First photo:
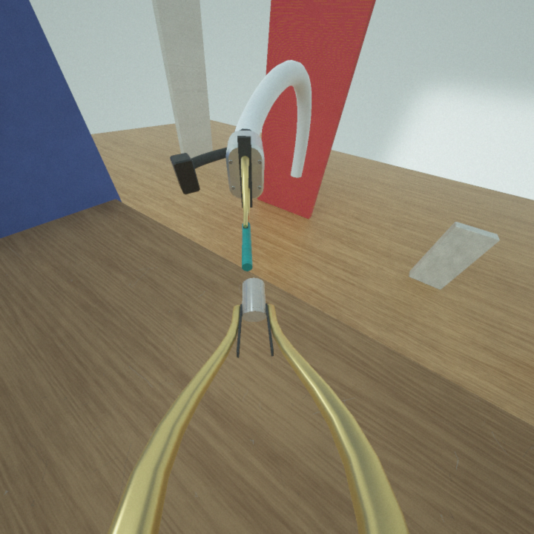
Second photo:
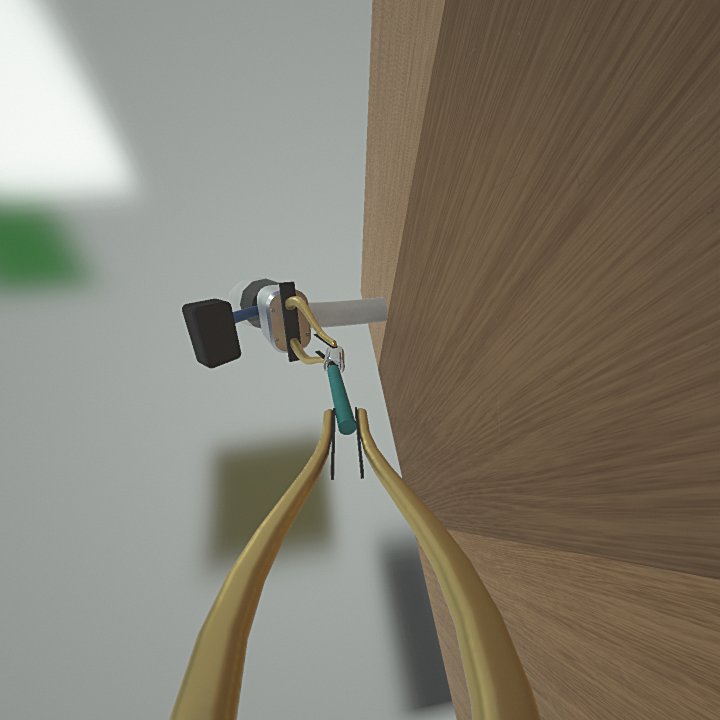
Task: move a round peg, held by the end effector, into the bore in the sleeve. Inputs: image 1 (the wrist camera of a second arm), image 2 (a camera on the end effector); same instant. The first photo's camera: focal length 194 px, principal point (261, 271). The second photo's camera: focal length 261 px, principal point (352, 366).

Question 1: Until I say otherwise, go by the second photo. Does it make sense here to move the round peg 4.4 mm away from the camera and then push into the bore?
No. Tilt the round peg's back end 7° left, pivoting on its tip. Then make that move, and slide it straight in.

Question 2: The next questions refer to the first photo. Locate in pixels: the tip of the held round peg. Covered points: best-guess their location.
(247, 267)

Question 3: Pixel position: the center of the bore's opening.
(253, 284)

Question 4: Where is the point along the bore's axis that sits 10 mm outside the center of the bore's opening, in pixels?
(253, 273)

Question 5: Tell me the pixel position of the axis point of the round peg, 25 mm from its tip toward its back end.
(246, 247)

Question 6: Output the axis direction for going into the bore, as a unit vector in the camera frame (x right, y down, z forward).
[0.05, 0.77, -0.63]

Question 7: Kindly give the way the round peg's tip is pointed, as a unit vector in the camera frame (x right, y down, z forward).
[0.07, 0.69, -0.72]

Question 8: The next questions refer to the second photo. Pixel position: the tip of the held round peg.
(333, 370)

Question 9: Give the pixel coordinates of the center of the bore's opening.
(334, 366)

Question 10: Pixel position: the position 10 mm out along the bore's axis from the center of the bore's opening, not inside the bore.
(334, 372)

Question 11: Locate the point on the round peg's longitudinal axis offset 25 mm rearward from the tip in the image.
(337, 388)

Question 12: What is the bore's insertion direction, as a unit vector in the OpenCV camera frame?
[-0.05, -0.42, 0.91]

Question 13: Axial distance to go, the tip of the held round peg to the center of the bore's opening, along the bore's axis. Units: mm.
15.8 mm

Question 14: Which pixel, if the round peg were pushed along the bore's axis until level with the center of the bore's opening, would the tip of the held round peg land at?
(333, 361)

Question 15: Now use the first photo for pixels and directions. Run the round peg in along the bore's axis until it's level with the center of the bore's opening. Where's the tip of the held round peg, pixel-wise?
(247, 284)
